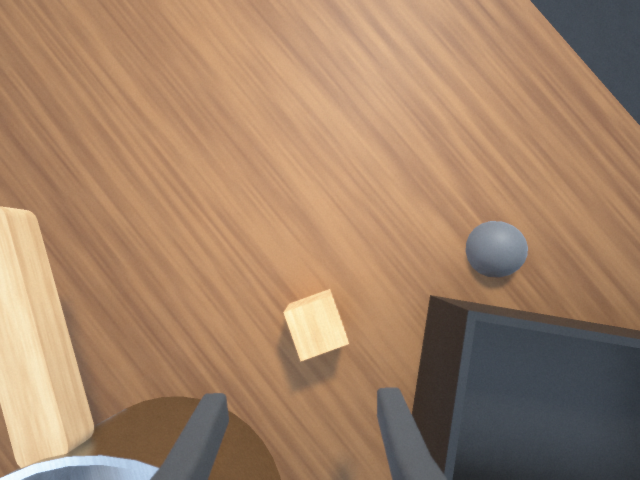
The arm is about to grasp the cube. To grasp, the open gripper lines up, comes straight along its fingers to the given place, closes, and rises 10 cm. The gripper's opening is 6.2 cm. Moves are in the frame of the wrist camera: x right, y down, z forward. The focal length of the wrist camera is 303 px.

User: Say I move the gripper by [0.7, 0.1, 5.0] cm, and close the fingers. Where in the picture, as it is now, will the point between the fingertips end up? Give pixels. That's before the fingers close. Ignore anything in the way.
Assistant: [320, 361]

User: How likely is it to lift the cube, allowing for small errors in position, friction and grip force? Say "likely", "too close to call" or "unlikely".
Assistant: unlikely
